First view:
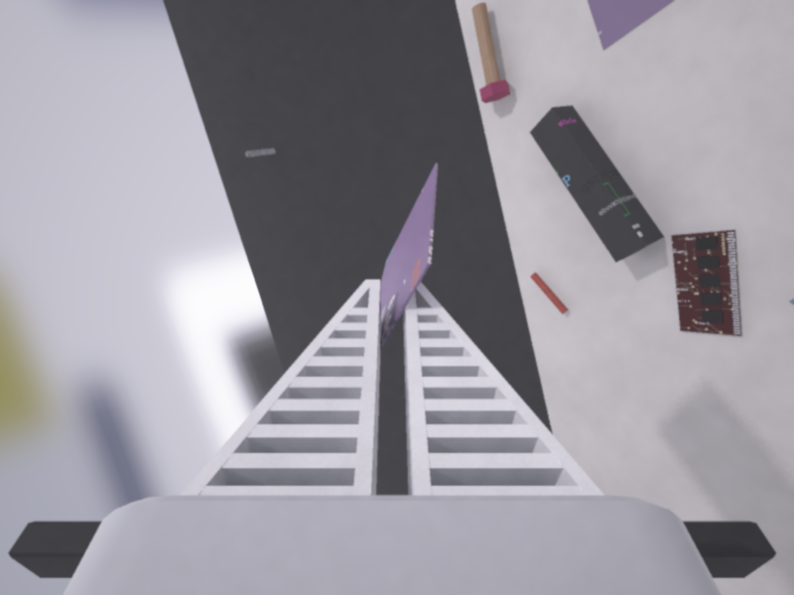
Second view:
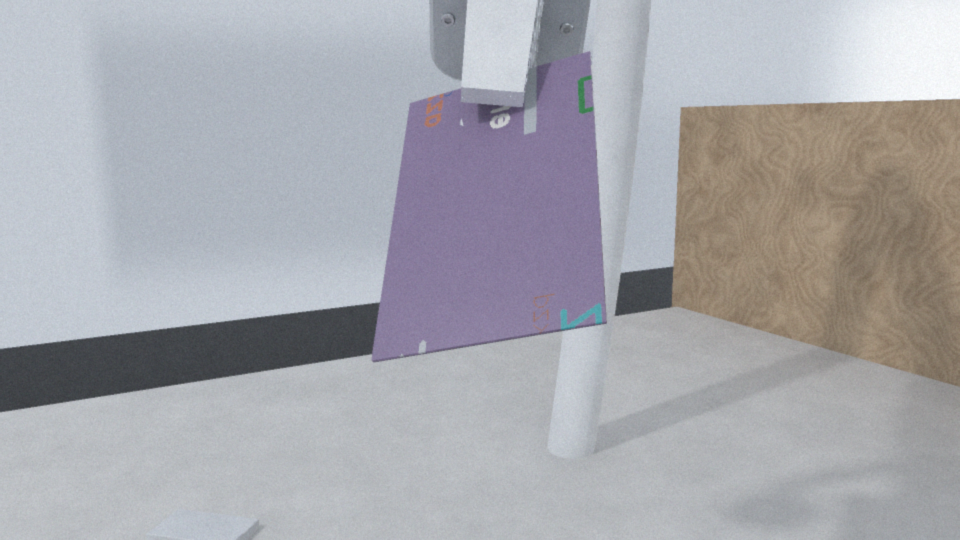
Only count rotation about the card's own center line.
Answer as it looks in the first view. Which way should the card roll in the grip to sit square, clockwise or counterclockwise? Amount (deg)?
counterclockwise, 24 degrees

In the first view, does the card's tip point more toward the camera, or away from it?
away

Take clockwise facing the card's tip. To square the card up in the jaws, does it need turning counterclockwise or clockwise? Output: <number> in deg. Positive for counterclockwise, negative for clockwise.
-24
